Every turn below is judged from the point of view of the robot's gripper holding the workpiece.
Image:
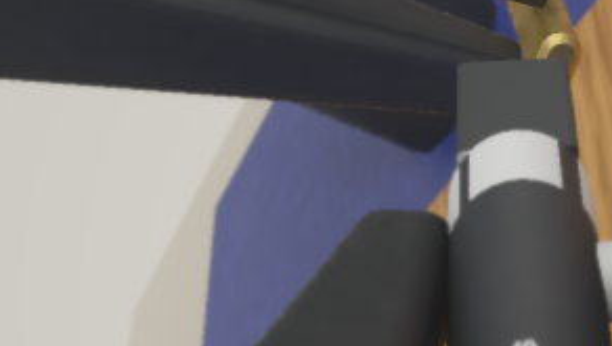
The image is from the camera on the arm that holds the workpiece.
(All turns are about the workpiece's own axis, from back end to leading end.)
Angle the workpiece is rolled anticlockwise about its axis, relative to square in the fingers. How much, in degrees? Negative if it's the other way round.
2
